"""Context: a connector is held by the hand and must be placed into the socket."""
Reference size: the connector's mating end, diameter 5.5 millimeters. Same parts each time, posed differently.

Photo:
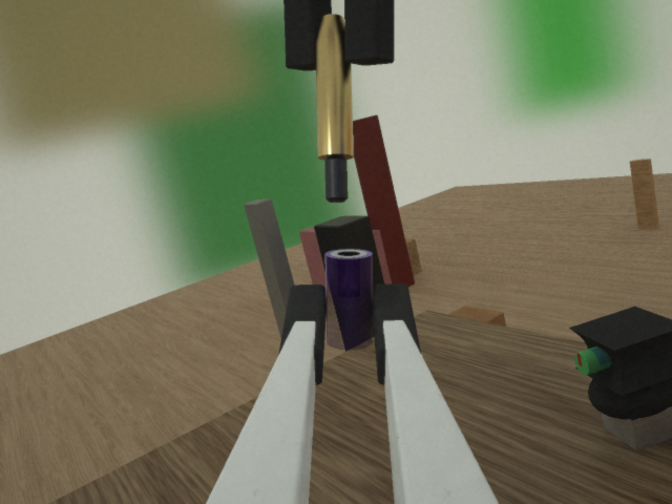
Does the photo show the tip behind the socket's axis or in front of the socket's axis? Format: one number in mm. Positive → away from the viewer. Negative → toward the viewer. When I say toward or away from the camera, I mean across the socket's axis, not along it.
-4.6

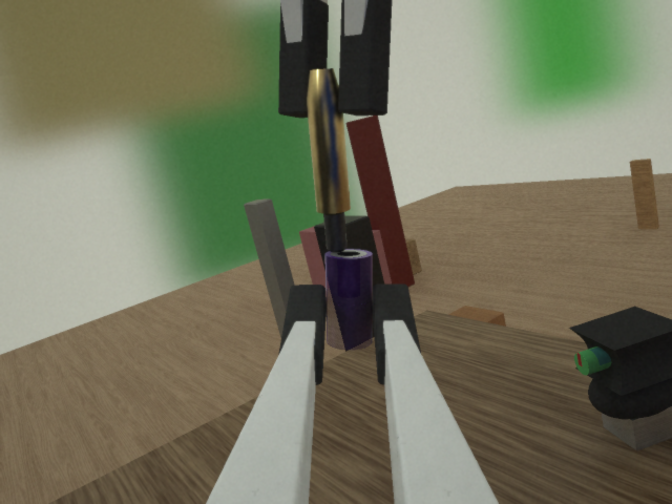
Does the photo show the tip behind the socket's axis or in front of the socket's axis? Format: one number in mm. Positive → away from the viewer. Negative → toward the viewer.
2.9

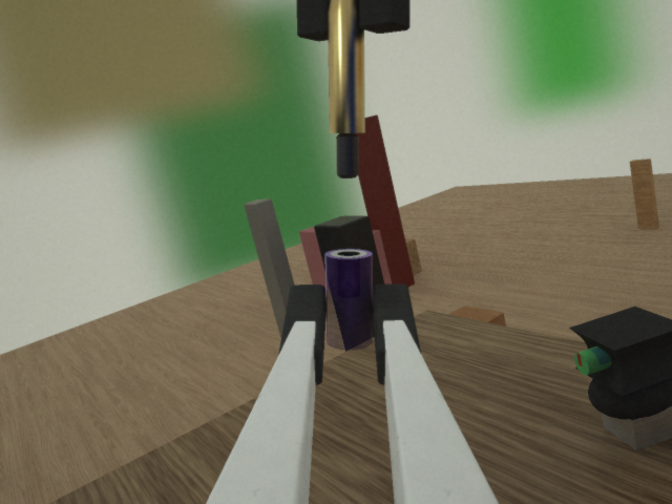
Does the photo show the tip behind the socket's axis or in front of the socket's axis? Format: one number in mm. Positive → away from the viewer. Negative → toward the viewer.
0.0

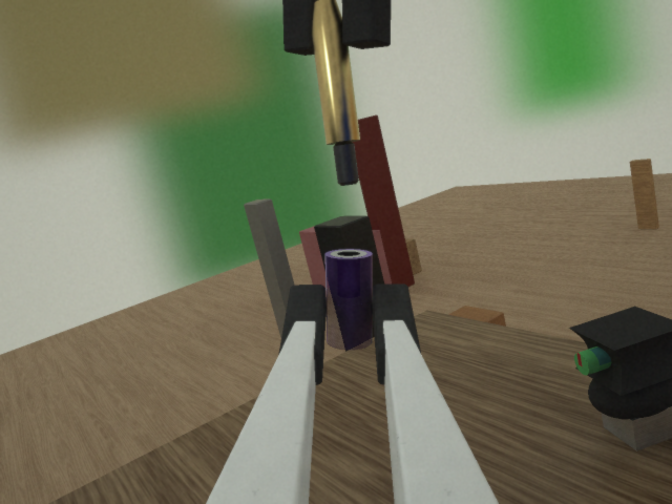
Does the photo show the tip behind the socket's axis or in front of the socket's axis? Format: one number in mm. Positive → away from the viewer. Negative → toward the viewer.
3.3

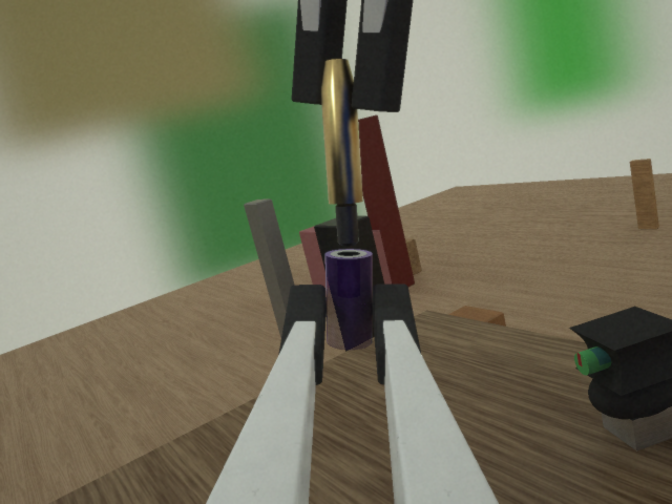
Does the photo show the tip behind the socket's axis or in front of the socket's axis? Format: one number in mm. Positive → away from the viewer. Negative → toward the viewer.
0.0

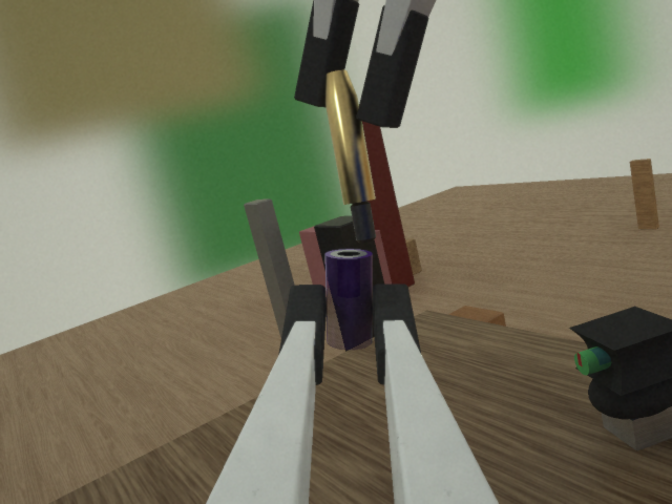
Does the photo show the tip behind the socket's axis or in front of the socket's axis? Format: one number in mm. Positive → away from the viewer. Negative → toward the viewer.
8.5

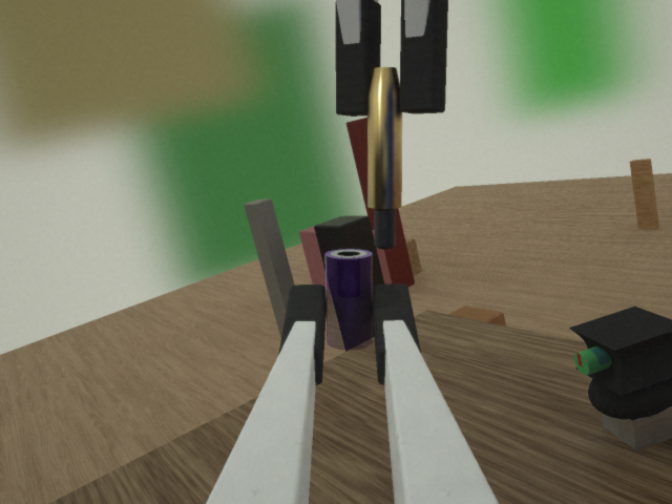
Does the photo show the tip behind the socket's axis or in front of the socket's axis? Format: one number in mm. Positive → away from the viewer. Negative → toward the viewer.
4.5

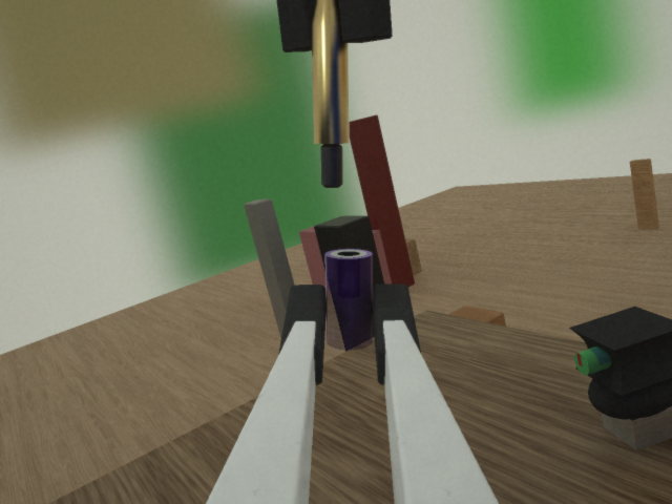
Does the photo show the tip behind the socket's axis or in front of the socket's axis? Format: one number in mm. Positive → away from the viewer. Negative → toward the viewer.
1.4
